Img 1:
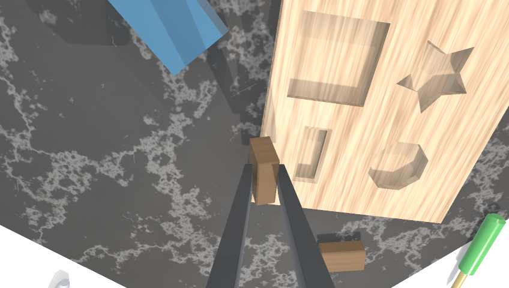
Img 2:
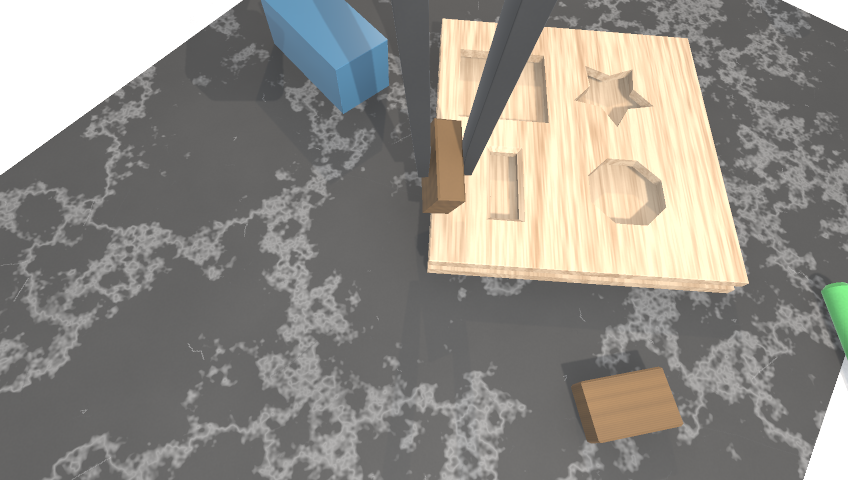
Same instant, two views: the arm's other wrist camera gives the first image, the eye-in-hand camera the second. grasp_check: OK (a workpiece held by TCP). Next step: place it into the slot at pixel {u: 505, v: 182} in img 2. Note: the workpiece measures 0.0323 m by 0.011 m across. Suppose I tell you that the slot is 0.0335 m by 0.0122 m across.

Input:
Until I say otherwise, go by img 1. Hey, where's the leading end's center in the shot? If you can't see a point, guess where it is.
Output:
(258, 158)

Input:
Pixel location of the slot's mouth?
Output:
(311, 156)

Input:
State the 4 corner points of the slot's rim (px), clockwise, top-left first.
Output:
(307, 129), (328, 132), (314, 180), (295, 178)

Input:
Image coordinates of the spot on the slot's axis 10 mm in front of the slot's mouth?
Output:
(314, 165)

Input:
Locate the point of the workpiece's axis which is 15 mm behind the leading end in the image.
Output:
(264, 177)

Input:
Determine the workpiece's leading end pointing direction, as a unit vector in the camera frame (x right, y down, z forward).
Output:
[-0.21, -0.64, 0.74]

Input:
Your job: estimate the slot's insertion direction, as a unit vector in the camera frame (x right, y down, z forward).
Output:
[0.01, -0.45, 0.89]

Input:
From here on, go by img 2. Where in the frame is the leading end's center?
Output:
(433, 176)

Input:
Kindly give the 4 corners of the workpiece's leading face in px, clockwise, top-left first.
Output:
(421, 140), (442, 142), (445, 212), (423, 211)

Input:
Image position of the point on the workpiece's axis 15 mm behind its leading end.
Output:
(445, 164)

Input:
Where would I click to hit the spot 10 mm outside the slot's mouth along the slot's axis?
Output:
(510, 169)

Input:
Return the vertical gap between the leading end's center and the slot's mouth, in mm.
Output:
5

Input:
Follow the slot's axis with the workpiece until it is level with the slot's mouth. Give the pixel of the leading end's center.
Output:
(432, 182)

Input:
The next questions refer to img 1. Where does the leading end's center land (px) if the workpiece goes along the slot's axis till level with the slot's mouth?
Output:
(258, 154)

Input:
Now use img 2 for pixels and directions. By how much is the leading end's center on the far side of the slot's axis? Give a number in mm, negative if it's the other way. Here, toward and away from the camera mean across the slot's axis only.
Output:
-9

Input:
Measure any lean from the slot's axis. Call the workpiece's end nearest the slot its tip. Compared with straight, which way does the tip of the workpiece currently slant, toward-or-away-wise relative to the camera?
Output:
Away from the camera

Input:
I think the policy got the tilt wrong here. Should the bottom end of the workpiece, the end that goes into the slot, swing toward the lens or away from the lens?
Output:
toward

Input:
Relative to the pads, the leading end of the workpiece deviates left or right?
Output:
left

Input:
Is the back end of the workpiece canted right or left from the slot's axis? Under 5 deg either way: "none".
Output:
right

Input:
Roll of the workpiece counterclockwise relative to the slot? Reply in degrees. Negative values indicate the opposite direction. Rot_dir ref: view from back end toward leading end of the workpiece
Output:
8

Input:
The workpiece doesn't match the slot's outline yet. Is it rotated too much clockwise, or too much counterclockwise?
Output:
It's rotated too much counterclockwise.
